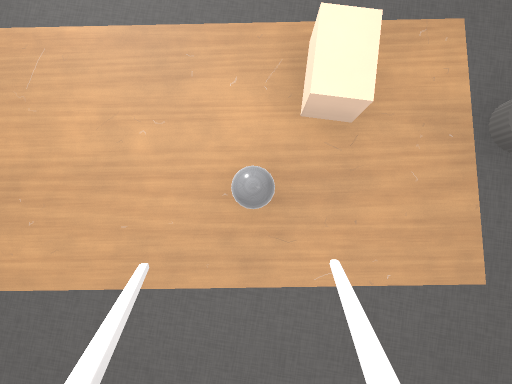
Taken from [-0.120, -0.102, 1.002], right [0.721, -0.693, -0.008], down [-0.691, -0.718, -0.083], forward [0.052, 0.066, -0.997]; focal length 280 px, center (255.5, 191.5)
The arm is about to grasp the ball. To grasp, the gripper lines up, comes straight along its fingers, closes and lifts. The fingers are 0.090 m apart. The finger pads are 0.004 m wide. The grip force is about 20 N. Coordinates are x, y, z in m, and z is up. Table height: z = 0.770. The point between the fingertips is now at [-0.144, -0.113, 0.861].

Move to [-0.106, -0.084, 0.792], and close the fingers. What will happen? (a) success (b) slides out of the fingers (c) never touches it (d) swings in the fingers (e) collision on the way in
a
